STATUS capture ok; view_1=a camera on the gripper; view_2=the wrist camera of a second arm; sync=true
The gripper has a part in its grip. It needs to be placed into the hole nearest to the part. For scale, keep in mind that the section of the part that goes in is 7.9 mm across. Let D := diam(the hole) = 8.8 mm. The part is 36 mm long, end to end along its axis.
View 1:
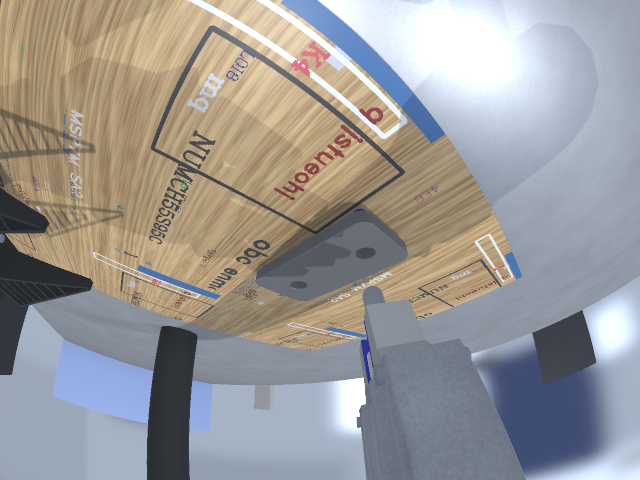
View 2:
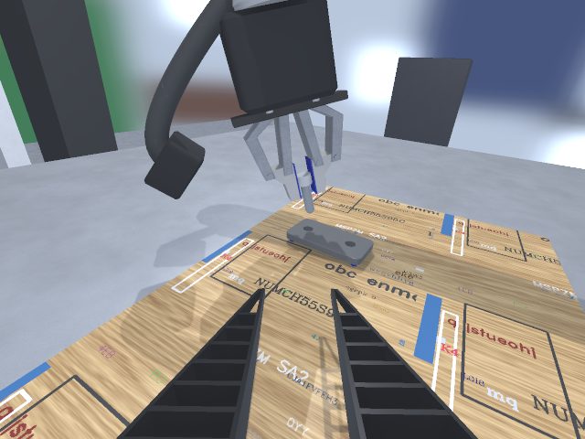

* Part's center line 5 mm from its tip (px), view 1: (373, 298)
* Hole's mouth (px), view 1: (365, 253)
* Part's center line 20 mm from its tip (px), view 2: (306, 191)
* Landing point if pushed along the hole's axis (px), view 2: (309, 228)

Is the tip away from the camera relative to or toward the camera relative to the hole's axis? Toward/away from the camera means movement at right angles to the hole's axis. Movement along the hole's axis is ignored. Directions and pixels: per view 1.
Away

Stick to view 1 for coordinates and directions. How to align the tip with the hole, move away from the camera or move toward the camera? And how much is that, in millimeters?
Toward, 1.3 mm
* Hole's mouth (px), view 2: (308, 228)

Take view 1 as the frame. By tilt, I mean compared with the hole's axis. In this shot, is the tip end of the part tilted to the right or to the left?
It's tilted to the left.

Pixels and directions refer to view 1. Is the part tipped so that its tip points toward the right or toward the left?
Its tip points toward the left.
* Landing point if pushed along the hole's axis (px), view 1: (366, 255)
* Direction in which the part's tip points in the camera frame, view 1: [-0.06, -0.64, 0.76]
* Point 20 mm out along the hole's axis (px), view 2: (309, 208)
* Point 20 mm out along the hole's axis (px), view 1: (370, 298)

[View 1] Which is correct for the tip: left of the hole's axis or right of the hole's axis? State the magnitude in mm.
Right, 0.5 mm

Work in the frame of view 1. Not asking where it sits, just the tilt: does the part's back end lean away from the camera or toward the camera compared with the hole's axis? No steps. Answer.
Toward

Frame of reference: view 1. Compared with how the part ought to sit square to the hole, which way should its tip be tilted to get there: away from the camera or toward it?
Toward it
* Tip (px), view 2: (310, 212)
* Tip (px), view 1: (370, 288)

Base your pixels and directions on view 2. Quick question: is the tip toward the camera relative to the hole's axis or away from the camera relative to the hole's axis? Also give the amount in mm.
Away, 1.1 mm
